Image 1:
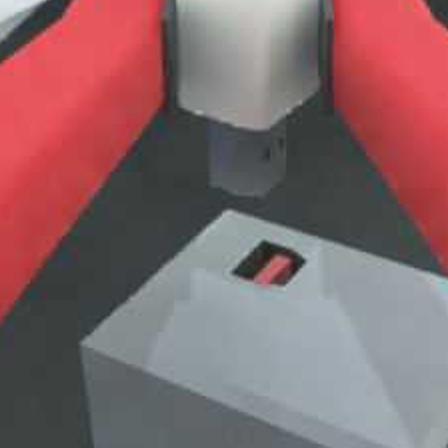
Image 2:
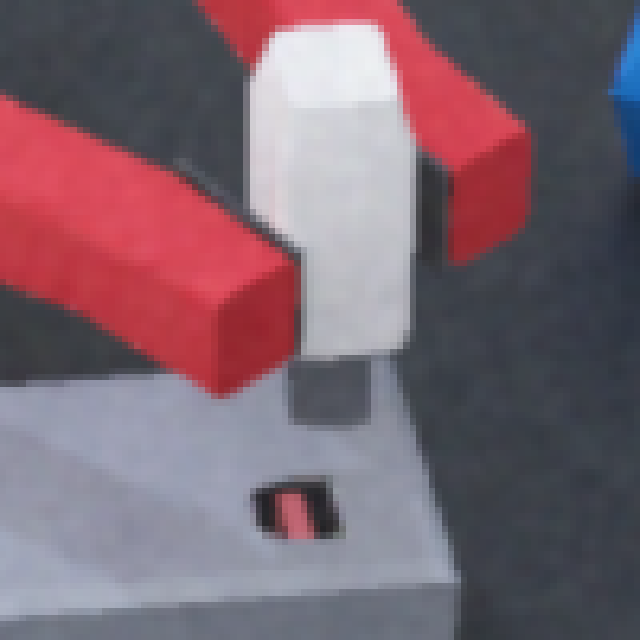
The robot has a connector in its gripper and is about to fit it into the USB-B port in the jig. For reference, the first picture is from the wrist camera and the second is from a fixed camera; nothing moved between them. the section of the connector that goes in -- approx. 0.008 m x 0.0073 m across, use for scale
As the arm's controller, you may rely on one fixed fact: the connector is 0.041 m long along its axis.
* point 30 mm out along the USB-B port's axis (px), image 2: (309, 267)
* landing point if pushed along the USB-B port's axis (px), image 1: (255, 261)
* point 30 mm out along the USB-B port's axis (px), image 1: (260, 64)
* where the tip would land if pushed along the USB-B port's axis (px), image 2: (317, 504)

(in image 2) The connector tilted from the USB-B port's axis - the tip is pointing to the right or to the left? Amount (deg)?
1° right
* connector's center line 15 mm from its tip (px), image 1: (249, 76)
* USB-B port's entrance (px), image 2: (295, 509)

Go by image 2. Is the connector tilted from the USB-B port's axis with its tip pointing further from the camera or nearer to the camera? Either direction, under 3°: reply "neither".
neither

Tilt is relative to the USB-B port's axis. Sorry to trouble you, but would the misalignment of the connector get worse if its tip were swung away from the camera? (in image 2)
Yes
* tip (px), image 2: (323, 401)
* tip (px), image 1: (250, 179)
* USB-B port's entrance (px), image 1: (271, 264)
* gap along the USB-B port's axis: 13 mm

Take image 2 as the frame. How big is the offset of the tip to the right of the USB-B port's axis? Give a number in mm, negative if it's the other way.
2

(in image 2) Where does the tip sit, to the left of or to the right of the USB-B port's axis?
right

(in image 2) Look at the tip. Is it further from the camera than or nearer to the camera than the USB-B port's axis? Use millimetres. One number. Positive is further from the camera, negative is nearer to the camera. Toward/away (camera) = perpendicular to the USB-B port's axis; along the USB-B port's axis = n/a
1
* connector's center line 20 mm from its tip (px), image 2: (328, 242)

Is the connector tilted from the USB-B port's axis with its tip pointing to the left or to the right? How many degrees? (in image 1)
2° left
